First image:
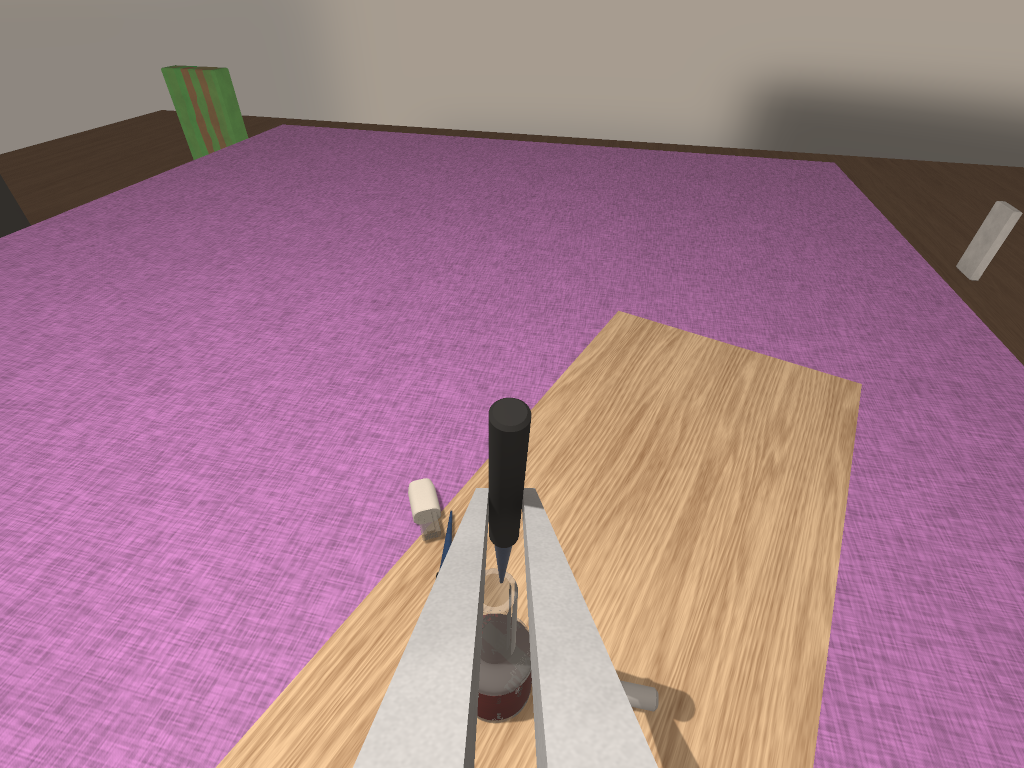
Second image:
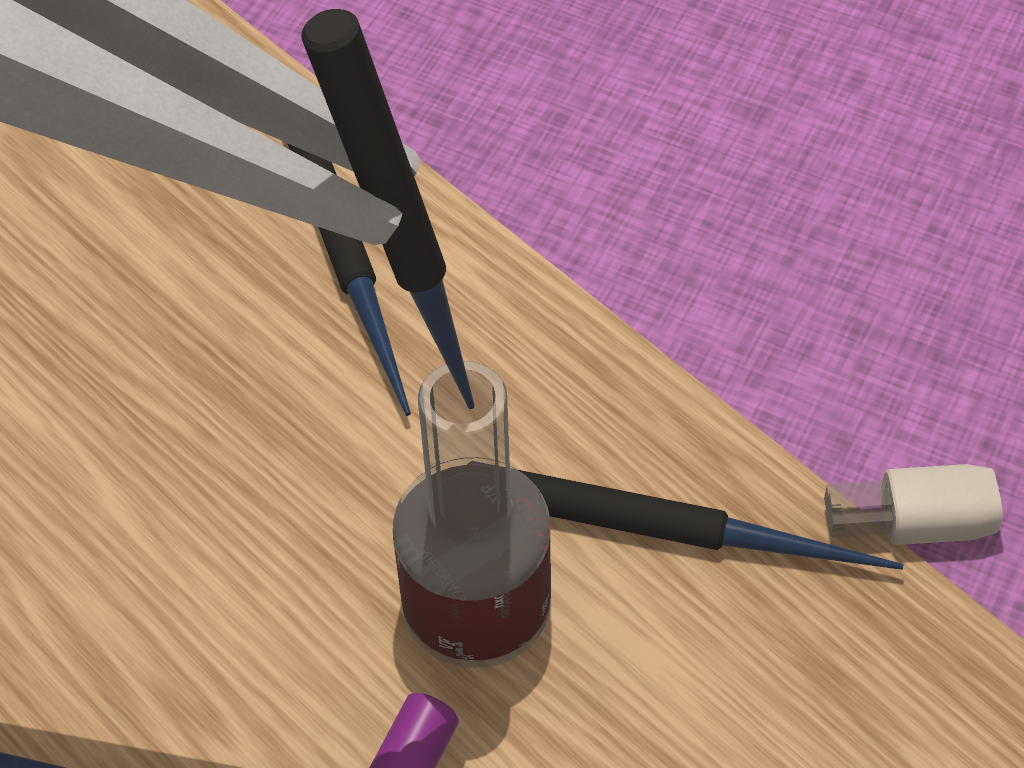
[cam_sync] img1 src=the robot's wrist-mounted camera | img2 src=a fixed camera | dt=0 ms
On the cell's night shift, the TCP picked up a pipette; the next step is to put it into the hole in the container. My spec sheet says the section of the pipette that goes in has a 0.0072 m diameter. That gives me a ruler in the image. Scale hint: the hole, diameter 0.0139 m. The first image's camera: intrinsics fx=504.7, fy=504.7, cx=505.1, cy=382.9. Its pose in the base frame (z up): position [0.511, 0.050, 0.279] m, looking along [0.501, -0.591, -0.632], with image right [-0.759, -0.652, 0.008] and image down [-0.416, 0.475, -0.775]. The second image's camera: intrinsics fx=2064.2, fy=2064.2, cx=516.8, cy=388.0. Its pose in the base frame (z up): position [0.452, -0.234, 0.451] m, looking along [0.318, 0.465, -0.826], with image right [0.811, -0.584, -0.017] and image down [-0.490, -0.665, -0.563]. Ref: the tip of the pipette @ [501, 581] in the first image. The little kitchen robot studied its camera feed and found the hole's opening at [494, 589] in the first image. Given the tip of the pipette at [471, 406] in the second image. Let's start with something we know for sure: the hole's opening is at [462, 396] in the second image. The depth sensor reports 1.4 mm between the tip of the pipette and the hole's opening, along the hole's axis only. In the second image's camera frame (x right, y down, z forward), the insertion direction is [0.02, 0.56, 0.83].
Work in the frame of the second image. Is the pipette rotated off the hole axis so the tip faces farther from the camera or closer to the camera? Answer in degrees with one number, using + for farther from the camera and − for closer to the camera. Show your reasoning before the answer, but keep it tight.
If it were straight, the pipette would be seen about 34° from end-on
It's seen about 37° from end-on
Its top leans 37 - 34 = 3° farther from the camera, so its tip points closer to the camera
Answer: -3
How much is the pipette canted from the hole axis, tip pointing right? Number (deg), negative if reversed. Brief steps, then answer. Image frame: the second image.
Tip at [471, 406]
50 mm back along its center line: [415, 256]
If it were straight, that would be at [462, 259]
The difference has a component of 46.7 px left
At about 5.27 px/mm, that's 46.7 / 5.27 = 8.9 mm
Its top leans asin(8.9 / 50) = 10° that way, so its tip points right
Answer: 10
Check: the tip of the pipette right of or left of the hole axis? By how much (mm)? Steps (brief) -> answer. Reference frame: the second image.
Tip at [471, 406], hole at [462, 396]
Gap along the axis ≈ 1.4 mm
Pushed straight in, it lands at [471, 409]
Its miss has a component of 8.1 px right
Scale that way ≈ 4.75 px/mm
Offset = 8.1 / 4.75 = 1.7 mm
Answer: right, 1.7 mm
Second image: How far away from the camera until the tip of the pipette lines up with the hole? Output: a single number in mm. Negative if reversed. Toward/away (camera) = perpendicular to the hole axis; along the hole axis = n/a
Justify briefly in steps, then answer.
The second image: tip at [471, 406], hole at [462, 396]
The first image: tip at [501, 581], hole at [494, 589]
Let g be the gap along the axis, d the offset away from the second image's camera, and s the offset to the right in the second image
s ≈ 1.7 mm
In the second image it looks -2.2 mm out along the axis: 0.56 g + 0.83 d = -2.2
In the first image it looks 3.0 mm across the axis (right is positive): -0.96 d - 0.27 s = 3.0
Solving: g = 1.4 mm, d = -3.6 mm
Answer: 3.6
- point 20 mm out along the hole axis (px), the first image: [493, 561]
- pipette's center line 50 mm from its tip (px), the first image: [504, 527]
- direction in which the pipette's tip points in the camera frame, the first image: [-0.02, 0.65, 0.76]
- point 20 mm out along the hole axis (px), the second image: [458, 341]
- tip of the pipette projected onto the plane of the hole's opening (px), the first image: [501, 583]
